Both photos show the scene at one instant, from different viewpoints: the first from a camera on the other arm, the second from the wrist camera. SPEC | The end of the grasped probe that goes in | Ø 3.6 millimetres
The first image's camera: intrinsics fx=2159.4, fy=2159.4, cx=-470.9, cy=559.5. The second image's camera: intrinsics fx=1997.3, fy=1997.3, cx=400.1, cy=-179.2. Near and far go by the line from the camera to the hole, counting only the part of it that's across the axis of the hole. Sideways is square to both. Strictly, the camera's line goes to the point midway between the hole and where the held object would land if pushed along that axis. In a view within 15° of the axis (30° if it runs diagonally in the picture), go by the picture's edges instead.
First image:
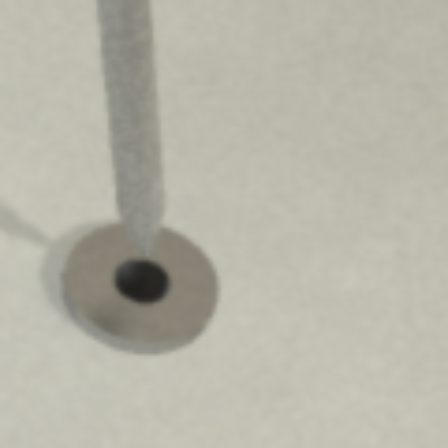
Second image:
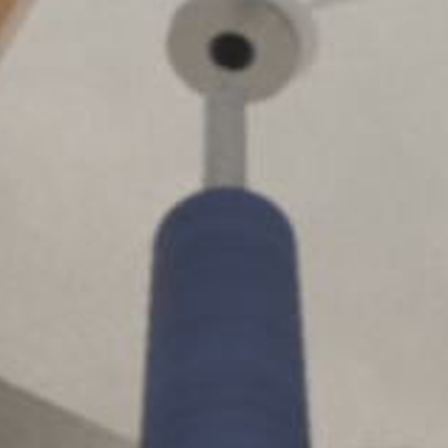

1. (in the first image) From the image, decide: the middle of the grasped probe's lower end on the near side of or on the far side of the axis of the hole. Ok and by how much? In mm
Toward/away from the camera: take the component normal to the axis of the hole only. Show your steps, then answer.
The first image: tip at [146, 255], hole at [141, 281]
The second image: tip at [224, 70], hole at [231, 51]
Let g be the gap along the axis, d the offset away from the first image's camera, and s the offset to the right in the first image
s ≈ -0.4 mm
In the first image it looks 2.0 mm out along the axis: 0.64 g + 0.77 d = 2.0
In the second image it looks -0.1 mm across the axis (right is positive): 0.88 d - 0.47 s = -0.1
Solving: g = 3.5 mm, d = -0.3 mm
=> 0.3 mm to the near side
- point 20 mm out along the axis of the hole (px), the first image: [205, 109]
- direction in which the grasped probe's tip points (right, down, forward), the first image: [0.28, 0.56, 0.78]
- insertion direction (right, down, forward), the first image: [0.02, 0.50, 0.86]
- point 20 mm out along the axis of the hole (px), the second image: [189, 198]
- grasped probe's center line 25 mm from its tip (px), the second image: [224, 207]
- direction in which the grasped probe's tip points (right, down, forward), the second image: [-0.08, -0.30, 0.95]
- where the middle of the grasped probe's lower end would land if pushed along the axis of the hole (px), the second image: [231, 47]
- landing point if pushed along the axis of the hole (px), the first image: [135, 283]

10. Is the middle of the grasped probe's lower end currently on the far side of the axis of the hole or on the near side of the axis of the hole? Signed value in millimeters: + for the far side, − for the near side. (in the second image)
-0.5
